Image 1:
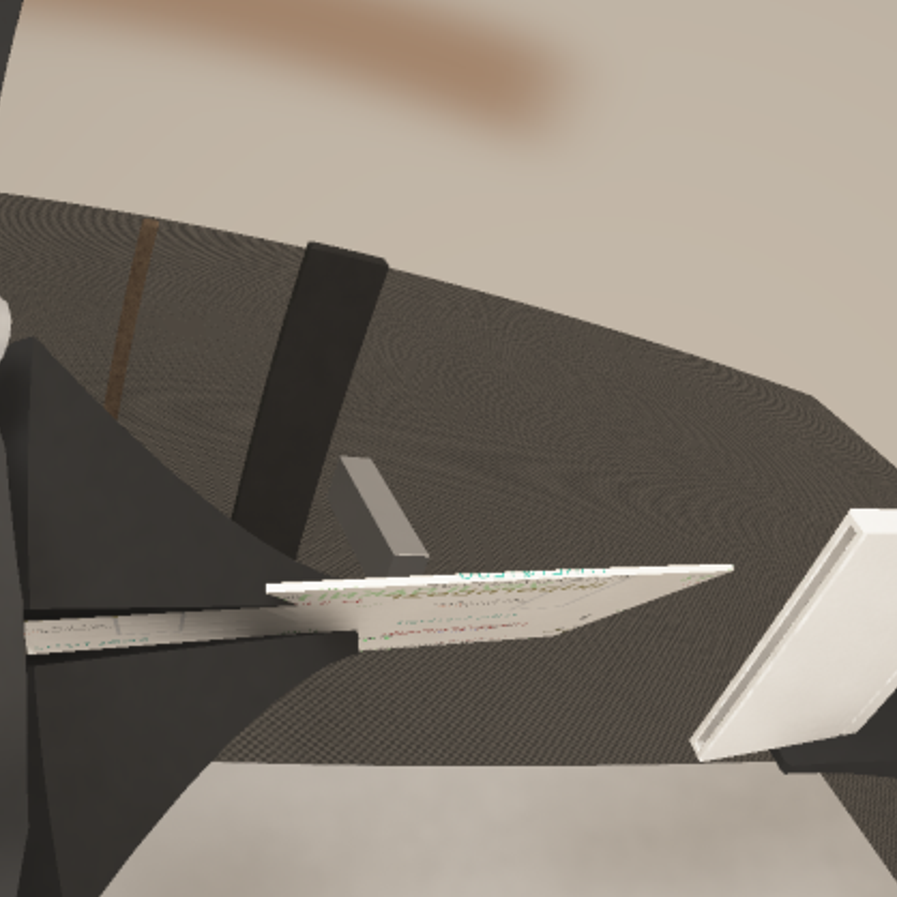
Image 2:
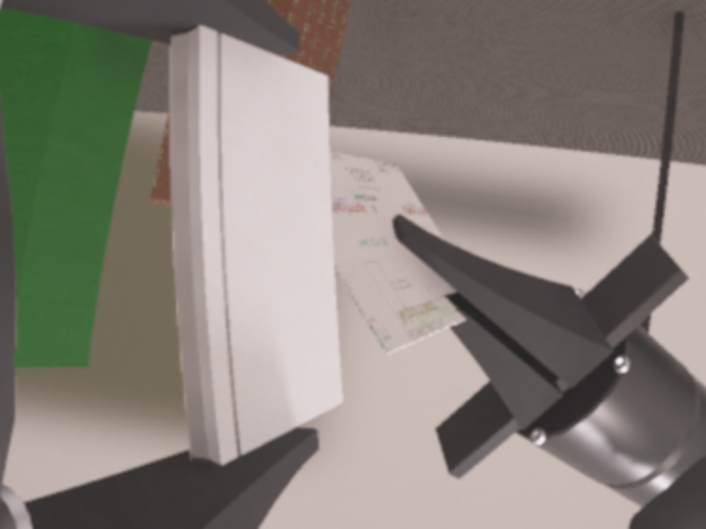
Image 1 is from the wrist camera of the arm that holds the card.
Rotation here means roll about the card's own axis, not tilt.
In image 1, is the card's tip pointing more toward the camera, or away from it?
Away
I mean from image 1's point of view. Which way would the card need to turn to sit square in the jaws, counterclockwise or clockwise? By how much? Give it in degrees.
Clockwise, 9 deg
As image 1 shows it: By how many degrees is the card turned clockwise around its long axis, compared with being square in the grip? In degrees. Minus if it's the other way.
-9
